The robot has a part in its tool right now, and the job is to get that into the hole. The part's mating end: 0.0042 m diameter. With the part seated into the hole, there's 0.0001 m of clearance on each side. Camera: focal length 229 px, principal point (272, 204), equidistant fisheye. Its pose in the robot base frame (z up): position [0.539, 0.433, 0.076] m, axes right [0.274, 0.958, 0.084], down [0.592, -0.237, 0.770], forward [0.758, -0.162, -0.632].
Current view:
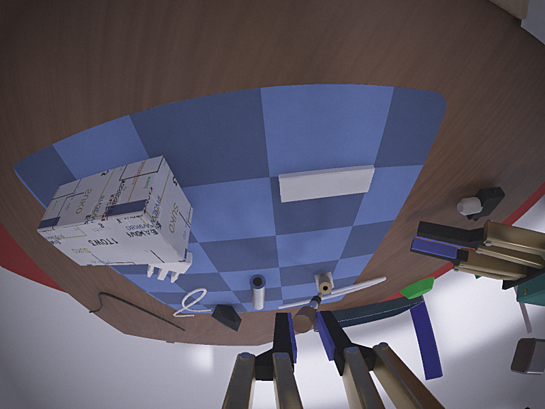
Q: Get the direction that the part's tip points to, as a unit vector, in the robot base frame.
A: [0.86, 0.18, -0.48]
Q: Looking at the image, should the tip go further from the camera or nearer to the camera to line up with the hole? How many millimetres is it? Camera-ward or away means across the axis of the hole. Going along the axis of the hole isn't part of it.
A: nearer, 1.3 mm
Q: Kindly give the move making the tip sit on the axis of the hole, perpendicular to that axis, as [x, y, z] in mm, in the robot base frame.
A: [-0.5, 5.0, -0.7]
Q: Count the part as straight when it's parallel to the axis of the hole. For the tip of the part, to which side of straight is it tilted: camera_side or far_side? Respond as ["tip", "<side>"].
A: ["tip", "far_side"]
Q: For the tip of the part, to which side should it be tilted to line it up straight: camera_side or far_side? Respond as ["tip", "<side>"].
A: ["tip", "camera_side"]
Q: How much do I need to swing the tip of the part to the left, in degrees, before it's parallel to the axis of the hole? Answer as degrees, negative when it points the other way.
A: 11
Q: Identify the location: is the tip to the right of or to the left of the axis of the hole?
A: left
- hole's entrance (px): (325, 288)
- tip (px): (320, 294)
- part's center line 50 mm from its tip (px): (306, 316)
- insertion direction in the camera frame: [0.18, 0.04, 0.98]
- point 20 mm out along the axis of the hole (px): (326, 296)
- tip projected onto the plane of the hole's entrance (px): (319, 290)
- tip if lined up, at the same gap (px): (325, 292)
